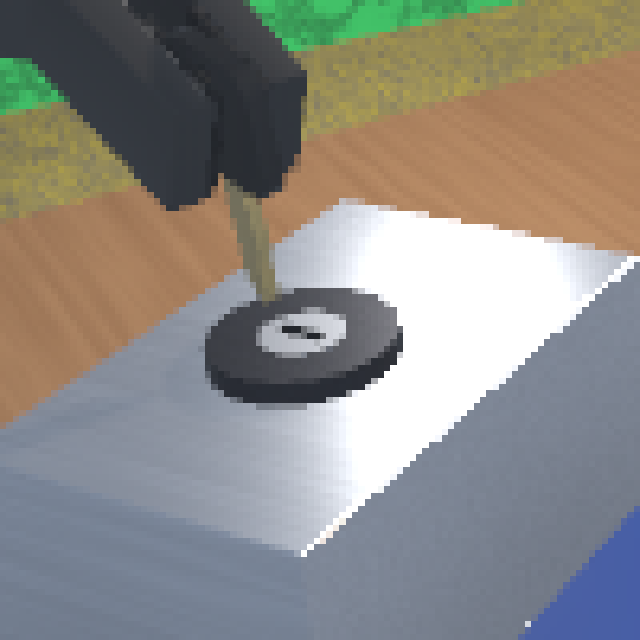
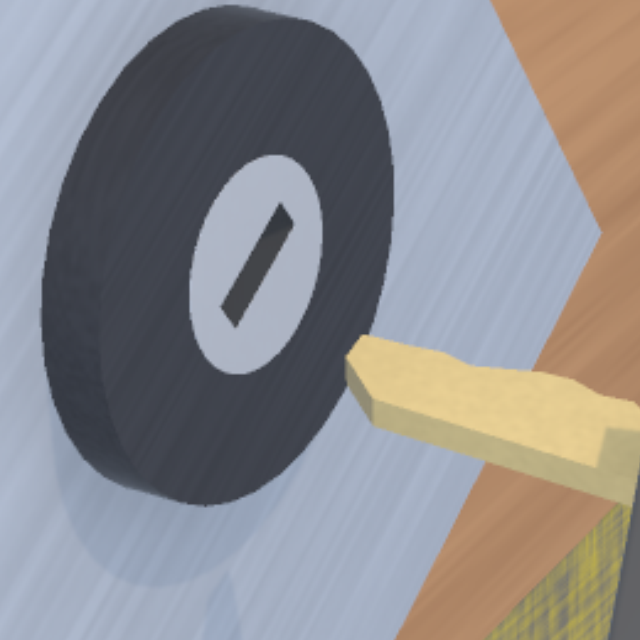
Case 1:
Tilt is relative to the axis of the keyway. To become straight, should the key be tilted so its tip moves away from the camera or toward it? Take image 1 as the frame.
It should be tilted so its tip moves toward the camera.

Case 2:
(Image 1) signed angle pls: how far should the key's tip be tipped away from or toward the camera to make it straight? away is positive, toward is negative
-10°

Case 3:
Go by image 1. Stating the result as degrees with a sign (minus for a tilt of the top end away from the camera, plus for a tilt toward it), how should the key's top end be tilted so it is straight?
-10°

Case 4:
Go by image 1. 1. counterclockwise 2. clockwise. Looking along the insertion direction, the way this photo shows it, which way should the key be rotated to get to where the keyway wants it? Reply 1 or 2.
1

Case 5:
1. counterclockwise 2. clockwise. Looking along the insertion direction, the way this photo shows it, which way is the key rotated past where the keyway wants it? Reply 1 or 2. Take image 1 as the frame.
2

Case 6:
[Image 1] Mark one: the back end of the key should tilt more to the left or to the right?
right

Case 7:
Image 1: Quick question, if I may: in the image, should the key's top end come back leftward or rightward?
It should come back 5° rightward.

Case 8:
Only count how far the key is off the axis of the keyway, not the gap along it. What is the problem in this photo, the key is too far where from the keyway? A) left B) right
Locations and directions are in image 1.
A

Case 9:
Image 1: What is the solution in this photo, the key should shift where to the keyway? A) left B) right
B

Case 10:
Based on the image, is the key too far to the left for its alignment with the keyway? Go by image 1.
Yes
